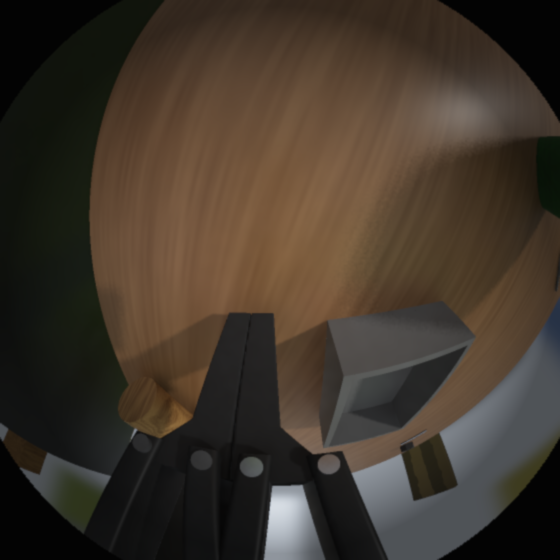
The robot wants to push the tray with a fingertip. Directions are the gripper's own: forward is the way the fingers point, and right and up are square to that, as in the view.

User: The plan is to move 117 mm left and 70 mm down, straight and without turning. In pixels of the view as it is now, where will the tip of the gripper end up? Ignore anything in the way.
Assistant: (122, 381)

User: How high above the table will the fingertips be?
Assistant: 7 mm

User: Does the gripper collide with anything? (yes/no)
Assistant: yes
